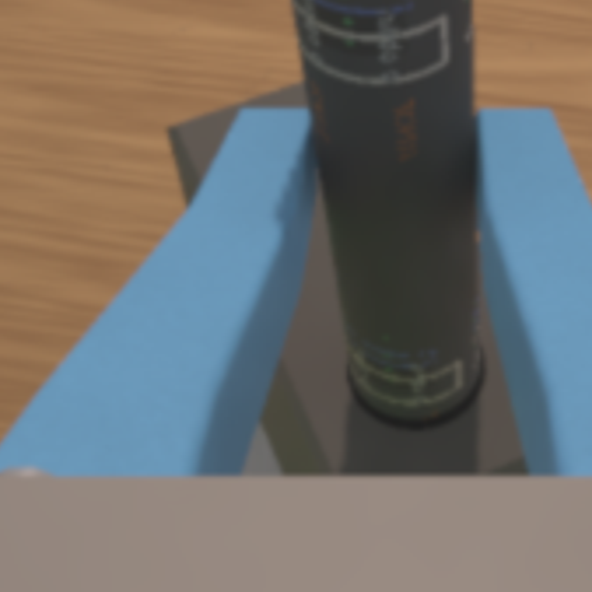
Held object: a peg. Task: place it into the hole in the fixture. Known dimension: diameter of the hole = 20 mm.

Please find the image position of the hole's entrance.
[416, 367]
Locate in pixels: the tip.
[415, 367]
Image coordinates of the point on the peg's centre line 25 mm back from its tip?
[406, 263]
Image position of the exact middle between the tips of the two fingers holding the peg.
[396, 150]
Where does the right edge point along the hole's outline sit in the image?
[485, 364]
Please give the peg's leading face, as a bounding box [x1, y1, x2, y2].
[364, 323, 467, 413]
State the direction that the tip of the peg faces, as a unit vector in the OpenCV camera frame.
[0.04, 0.66, 0.75]
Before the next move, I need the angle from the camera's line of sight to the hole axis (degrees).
31
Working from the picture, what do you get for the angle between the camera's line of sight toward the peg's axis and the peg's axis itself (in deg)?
31
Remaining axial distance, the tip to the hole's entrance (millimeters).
2 mm
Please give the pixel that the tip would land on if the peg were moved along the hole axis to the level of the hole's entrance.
[416, 374]
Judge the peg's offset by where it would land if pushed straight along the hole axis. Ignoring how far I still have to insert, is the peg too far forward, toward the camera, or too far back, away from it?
It's too far forward.
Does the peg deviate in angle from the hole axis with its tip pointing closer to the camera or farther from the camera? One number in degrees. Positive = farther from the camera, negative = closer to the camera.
-1
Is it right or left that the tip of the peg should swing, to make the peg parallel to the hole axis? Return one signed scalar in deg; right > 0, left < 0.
-1
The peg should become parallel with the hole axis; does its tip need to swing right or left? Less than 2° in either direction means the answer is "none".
none
